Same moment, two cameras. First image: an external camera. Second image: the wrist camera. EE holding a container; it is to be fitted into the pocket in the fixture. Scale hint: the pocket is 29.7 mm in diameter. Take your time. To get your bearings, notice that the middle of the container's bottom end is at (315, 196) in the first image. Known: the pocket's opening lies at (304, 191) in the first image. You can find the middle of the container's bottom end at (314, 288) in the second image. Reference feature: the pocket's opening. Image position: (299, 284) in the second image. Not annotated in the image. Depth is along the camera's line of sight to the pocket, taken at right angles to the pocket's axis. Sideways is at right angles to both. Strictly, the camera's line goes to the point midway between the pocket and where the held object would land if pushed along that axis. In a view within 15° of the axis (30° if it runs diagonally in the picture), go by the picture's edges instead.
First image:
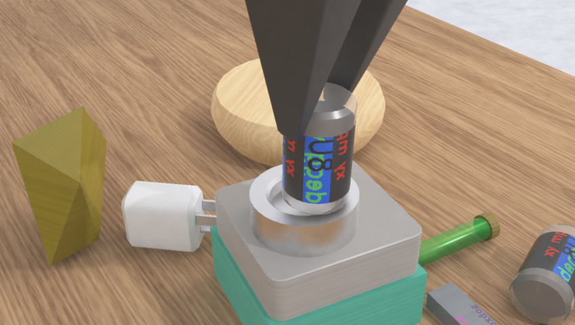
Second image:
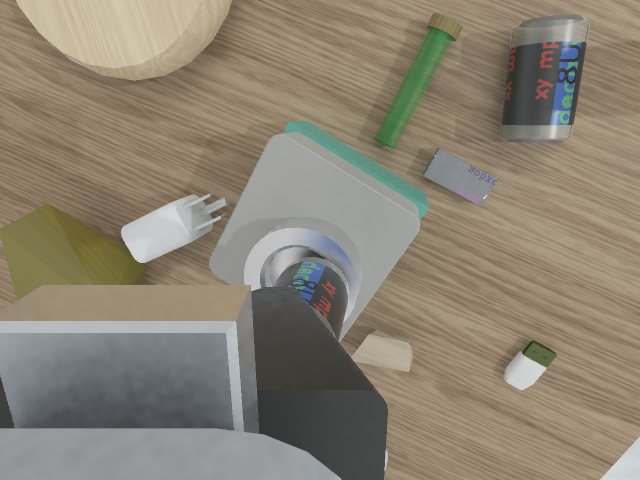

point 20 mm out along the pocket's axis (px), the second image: (284, 307)
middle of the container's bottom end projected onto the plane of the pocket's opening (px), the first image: (315, 197)
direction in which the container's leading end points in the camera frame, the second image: [0.17, -0.28, 0.94]
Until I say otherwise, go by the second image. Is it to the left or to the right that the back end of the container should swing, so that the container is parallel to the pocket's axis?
left
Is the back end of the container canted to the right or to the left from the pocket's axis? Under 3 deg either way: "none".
none
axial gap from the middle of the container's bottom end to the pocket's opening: 0.6 mm
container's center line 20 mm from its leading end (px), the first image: (317, 157)
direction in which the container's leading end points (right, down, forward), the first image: [-0.02, 0.83, 0.56]
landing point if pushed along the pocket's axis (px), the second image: (314, 288)
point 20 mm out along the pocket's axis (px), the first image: (304, 152)
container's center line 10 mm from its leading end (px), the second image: (309, 300)
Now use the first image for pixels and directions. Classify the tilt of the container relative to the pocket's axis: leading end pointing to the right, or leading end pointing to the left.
left
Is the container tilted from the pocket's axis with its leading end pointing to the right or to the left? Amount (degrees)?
2 deg left
